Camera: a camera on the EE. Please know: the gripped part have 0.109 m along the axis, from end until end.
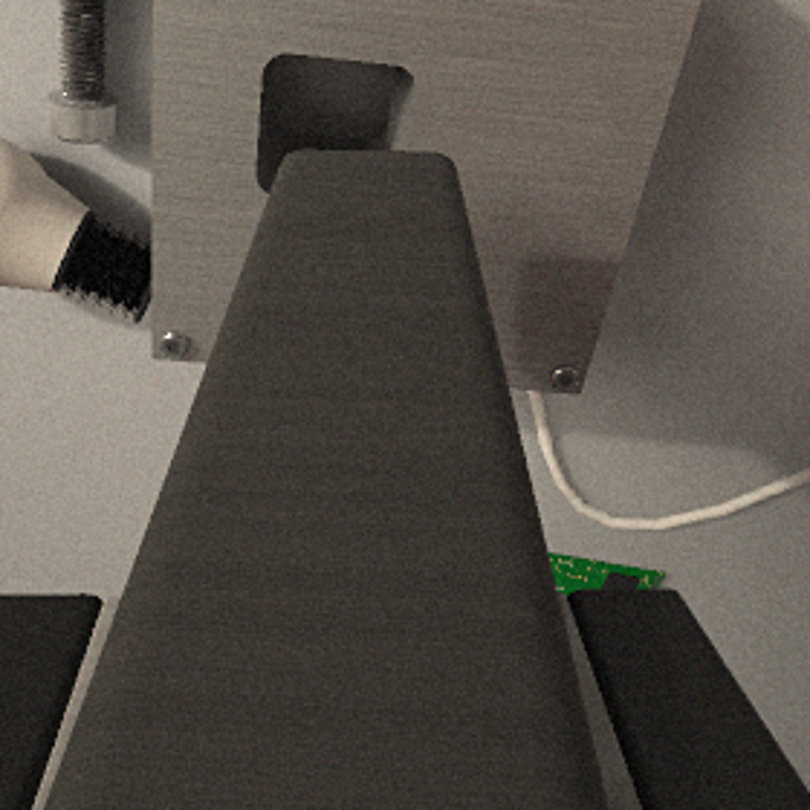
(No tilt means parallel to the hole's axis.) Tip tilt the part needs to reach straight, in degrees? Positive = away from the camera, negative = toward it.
-2°

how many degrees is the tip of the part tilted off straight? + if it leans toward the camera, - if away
-2°

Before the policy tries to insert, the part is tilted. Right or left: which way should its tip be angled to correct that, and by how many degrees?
Left, 3 degrees

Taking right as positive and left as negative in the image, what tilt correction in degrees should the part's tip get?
-3°

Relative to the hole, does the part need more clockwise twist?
Yes.

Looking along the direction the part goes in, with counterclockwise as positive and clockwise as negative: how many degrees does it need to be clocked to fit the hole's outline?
-6°

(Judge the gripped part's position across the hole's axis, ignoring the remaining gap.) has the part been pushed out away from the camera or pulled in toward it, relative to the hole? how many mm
pushed out away from the camera, 5 mm

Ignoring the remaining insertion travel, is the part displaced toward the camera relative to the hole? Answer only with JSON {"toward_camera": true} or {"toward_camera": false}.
{"toward_camera": false}

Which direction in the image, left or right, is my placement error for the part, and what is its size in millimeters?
Right, 5 mm
